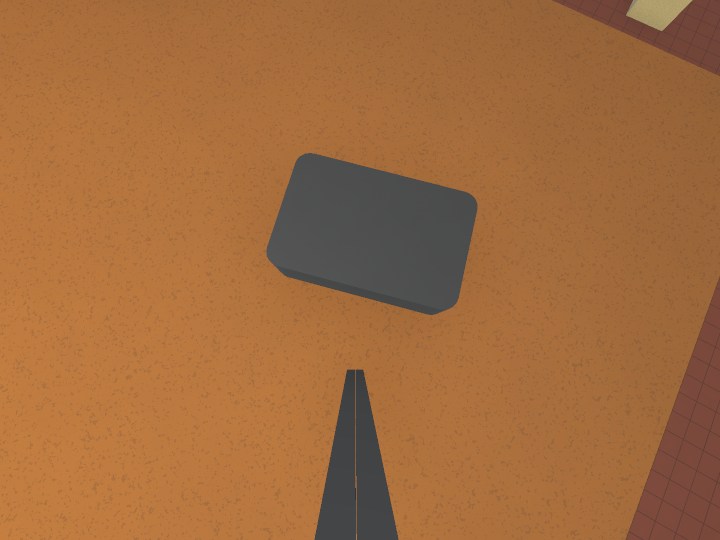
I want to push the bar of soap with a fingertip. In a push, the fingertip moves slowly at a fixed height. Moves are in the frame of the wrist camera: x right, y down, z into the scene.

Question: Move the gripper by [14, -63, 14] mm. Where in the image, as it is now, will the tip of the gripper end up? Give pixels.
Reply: [385, 233]

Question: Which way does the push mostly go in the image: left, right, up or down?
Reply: up

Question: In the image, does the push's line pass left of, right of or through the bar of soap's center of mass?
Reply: Right of it

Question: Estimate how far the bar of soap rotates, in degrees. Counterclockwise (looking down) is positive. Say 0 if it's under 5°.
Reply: 21

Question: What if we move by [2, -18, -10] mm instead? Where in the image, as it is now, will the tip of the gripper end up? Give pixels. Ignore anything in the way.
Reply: [361, 343]
